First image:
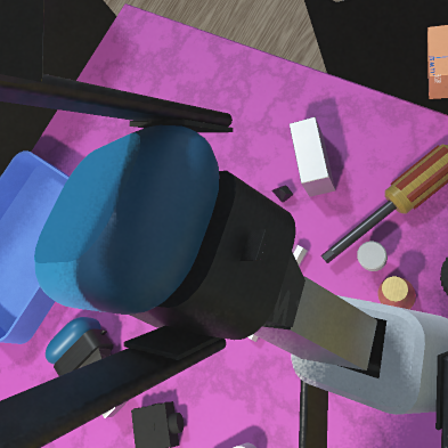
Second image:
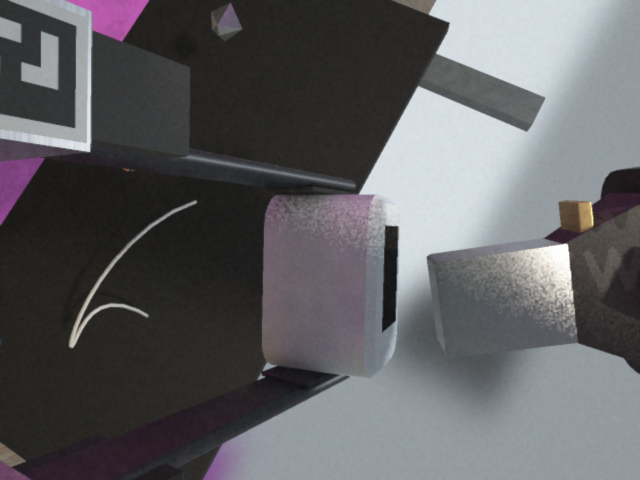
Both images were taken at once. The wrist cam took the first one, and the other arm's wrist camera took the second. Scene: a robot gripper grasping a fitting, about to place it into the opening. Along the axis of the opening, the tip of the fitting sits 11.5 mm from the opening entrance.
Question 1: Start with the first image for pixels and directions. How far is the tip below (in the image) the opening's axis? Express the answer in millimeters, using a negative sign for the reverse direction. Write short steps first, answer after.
Tip at (340, 341), opening at (344, 338)
Gap along the axis ≈ 11.5 mm
Pushed straight in, it lands at (362, 343)
Its miss has a component of 3.2 px toward the bottom of the picture
Scale that way ≈ 3.48 px/mm
Offset = 3.2 / 3.48 = 0.9 mm
Answer: 0.9
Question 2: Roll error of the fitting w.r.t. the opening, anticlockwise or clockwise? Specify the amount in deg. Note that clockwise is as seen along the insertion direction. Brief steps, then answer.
Across its tip, its midline runs from (334, 364) to (345, 319)
Matched to the opening, that would run from (332, 364) to (347, 319)
So it's rolled about 6° anticlockwise
Answer: 6 deg anticlockwise
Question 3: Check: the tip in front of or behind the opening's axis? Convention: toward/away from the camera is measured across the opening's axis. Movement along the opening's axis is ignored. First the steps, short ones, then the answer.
The first image: tip at (340, 341), opening at (344, 338)
The second image: tip at (435, 304), opening at (390, 276)
Let g be the gap along the axis, d the offset away from the first image's camera, and s the offset downward in the first image
s ≈ 0.9 mm
In the first image it looks 1.1 mm out along the axis: 0.54 g + 0.84 d = 1.1
In the second image it looks 11.4 mm out along the axis: 0.98 g - 0.05 d - 0.2 s = 11.4
Solving: g = 11.5 mm, d = -6.1 mm
Answer: In front
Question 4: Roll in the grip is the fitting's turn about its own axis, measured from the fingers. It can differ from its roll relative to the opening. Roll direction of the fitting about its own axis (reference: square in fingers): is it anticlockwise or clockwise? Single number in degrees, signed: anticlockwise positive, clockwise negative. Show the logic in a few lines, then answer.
Across its tip, its midline runs from (334, 364) to (345, 319)
Square in the fingers, that would run from (331, 363) to (348, 320)
So it's rolled about 11° anticlockwise
Answer: 11
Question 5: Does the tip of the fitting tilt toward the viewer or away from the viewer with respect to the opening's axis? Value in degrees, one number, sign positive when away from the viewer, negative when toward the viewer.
-8
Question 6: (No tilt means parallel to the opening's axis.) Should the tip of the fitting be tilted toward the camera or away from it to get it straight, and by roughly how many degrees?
Away from the camera, 8°
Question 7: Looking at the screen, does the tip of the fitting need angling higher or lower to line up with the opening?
Higher
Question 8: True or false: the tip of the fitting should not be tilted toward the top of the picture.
False
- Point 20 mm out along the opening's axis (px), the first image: (304, 334)
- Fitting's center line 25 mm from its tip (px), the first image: (278, 307)
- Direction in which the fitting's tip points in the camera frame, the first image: [0.76, 0.49, 0.43]
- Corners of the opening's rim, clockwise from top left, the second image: (384, 225), (398, 226), (395, 321), (381, 333)
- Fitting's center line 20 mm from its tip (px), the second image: (518, 293)
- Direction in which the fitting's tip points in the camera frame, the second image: [-0.98, 0.14, 0.10]
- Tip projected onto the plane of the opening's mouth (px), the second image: (390, 300)
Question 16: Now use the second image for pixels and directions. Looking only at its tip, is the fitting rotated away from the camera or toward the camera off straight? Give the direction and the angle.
Toward the camera, 14°
